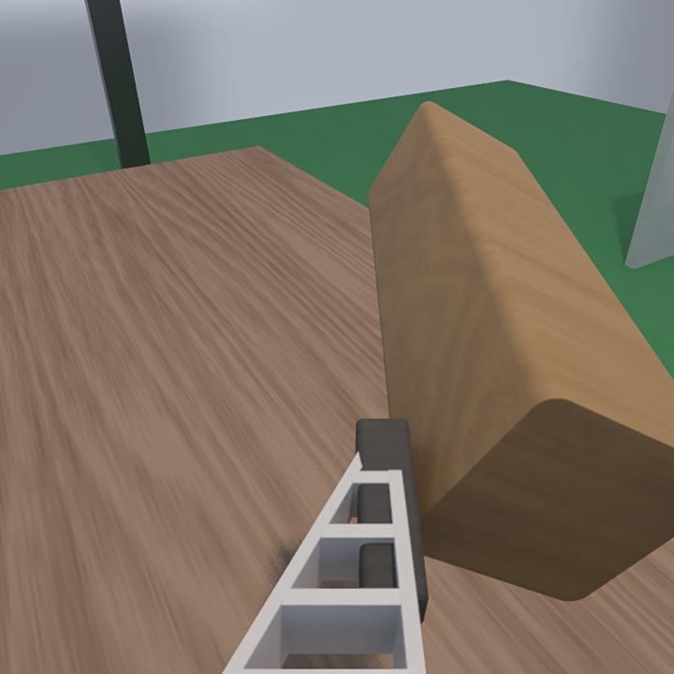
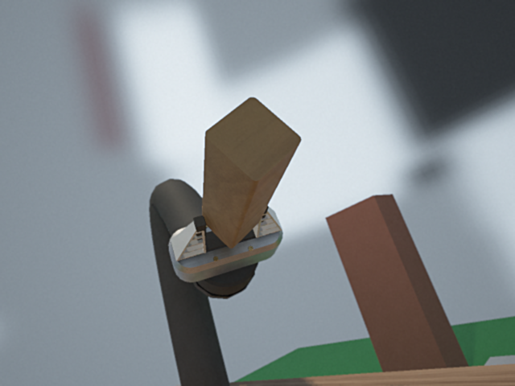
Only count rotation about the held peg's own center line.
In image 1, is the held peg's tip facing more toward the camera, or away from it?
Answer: away
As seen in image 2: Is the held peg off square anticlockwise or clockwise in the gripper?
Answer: anticlockwise
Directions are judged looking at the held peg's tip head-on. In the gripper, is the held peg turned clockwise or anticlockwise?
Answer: anticlockwise
